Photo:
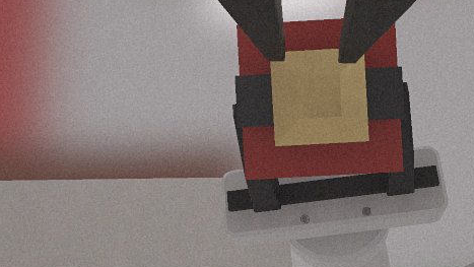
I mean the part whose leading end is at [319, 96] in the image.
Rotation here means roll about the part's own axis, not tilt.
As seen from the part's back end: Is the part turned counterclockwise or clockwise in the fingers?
Counterclockwise
